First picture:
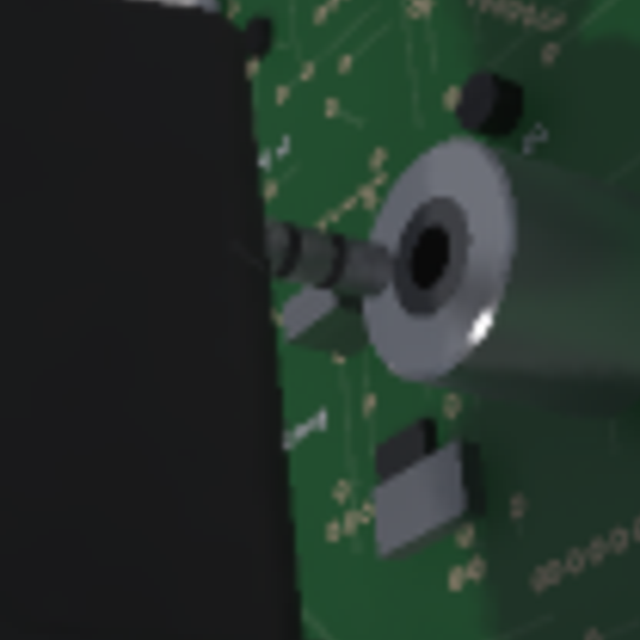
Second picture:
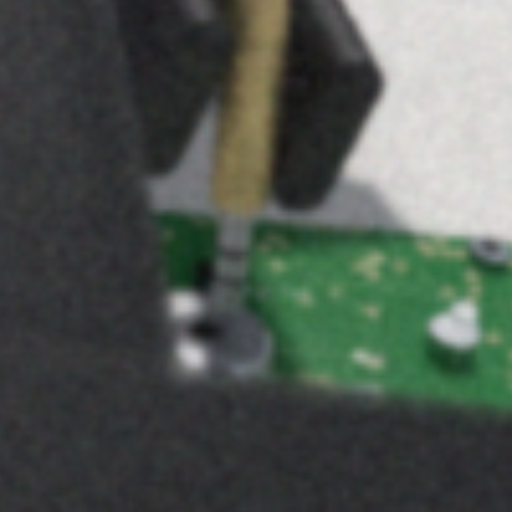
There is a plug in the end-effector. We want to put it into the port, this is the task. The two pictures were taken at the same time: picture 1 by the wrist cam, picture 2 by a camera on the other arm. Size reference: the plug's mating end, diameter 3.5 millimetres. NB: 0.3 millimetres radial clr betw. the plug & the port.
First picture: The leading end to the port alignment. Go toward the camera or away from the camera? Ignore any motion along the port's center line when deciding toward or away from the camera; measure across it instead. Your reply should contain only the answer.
toward
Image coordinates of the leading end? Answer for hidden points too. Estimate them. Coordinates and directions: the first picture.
(381, 272)
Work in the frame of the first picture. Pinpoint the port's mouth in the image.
(430, 257)
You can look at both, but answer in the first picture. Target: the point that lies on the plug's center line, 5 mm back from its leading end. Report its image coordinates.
(318, 258)
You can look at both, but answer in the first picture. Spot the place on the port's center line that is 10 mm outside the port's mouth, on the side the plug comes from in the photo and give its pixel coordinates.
(297, 220)
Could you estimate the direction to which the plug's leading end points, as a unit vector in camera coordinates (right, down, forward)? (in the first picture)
[0.85, 0.21, 0.48]
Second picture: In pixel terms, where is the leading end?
(226, 311)
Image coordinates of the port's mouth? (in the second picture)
(205, 331)
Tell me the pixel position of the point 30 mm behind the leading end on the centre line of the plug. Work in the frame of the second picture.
(251, 64)
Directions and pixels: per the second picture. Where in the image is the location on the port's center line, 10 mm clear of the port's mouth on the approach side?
(220, 256)
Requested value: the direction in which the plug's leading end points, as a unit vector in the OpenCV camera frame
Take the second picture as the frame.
[0.02, 0.88, 0.47]
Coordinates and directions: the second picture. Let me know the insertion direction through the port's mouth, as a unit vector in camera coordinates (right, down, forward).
[-0.04, 0.84, 0.54]
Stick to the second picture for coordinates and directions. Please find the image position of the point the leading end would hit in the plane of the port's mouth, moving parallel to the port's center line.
(222, 329)
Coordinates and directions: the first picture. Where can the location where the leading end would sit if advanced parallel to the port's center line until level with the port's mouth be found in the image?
(412, 280)
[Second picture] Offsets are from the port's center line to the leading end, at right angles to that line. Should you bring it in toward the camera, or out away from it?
In toward the camera
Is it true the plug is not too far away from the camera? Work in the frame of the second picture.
No
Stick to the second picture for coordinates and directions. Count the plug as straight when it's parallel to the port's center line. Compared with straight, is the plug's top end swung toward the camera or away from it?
The top end is swung away from the camera.
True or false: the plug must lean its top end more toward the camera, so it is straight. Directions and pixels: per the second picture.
True
